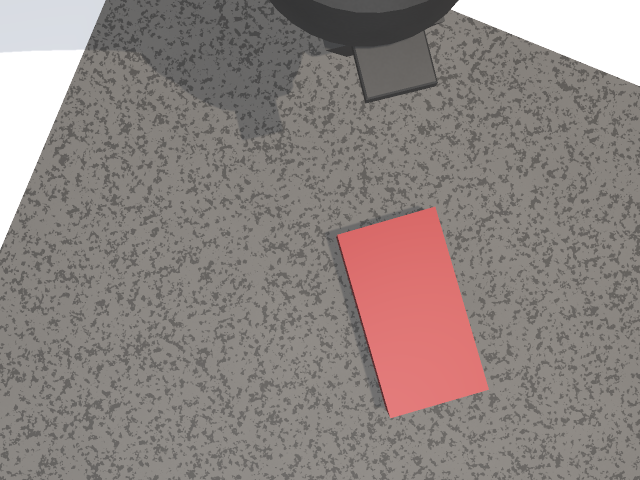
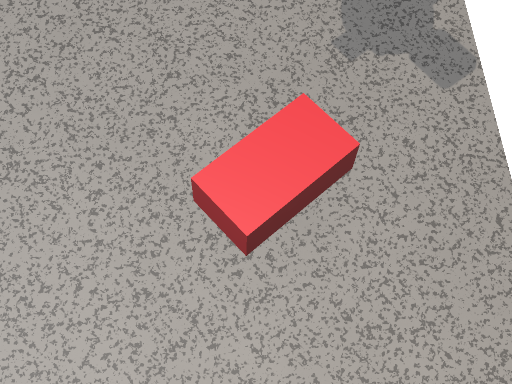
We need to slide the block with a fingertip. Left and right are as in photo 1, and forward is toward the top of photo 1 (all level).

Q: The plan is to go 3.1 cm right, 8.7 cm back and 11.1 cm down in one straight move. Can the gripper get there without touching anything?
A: Yes.
